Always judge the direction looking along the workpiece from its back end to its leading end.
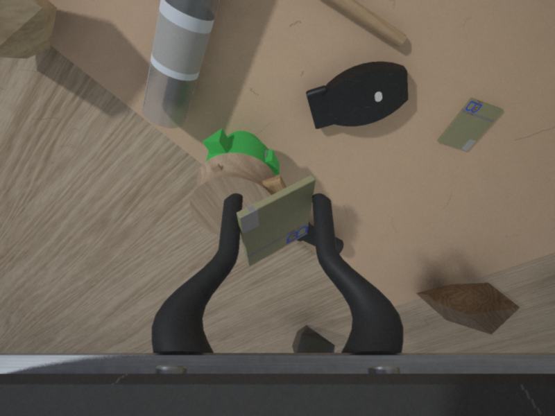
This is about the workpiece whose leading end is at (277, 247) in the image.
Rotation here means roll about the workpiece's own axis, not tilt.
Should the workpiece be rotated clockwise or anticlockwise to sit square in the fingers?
clockwise
